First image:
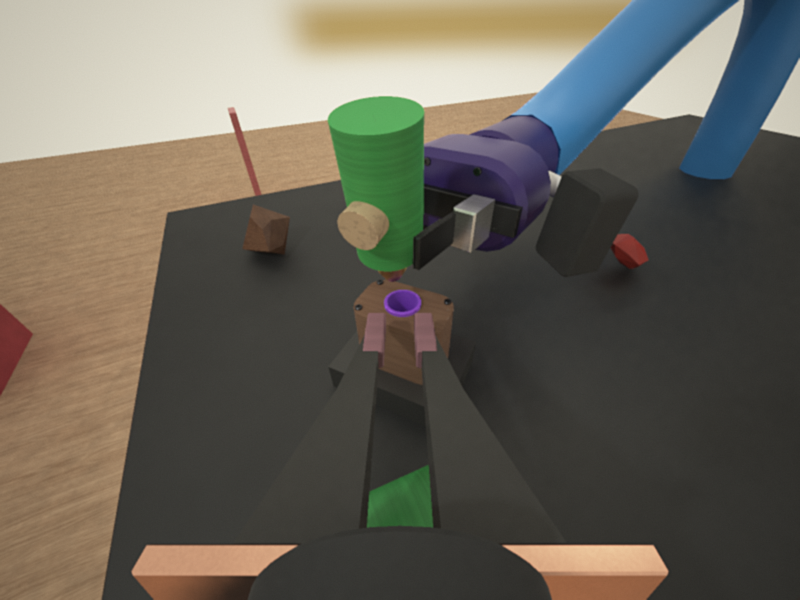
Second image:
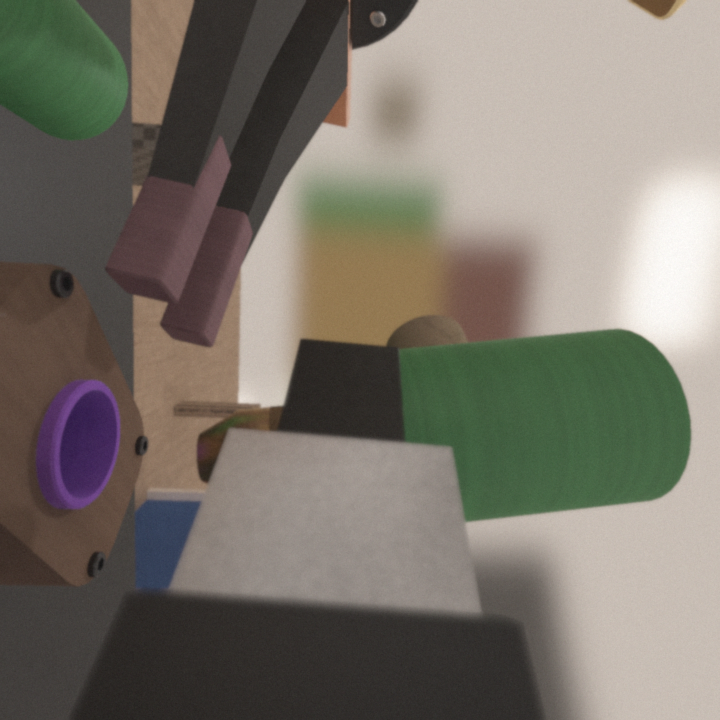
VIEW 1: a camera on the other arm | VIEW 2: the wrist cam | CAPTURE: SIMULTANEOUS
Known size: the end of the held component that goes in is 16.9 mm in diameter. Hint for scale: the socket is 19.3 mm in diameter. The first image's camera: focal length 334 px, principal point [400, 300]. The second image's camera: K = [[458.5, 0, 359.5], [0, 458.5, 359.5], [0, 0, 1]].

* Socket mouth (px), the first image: [402, 301]
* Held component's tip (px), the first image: [392, 276]
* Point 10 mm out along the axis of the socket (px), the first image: [402, 288]
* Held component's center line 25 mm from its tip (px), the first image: [389, 242]
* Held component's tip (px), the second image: [202, 457]
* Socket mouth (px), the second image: [91, 443]
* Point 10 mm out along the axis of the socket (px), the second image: [148, 445]
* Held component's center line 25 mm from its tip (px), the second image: [331, 443]
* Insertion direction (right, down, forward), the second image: [-1.00, -0.04, -0.05]
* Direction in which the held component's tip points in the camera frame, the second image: [-0.99, 0.08, -0.13]
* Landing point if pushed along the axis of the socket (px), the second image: [103, 454]
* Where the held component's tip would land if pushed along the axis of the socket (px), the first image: [394, 299]
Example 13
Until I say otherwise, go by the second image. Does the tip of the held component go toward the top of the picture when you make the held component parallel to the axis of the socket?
Yes
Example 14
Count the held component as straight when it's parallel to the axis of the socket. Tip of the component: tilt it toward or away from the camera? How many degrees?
Away, 3°
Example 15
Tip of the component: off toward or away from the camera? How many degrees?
Toward, 3°
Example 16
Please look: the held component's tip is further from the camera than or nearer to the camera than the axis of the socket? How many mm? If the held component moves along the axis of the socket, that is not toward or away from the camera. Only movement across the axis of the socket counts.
Further, 5 mm
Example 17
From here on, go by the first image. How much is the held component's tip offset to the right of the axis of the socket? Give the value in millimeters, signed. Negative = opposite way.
-5
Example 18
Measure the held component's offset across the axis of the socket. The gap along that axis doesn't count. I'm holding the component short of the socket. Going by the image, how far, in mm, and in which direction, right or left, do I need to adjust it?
5 mm, right
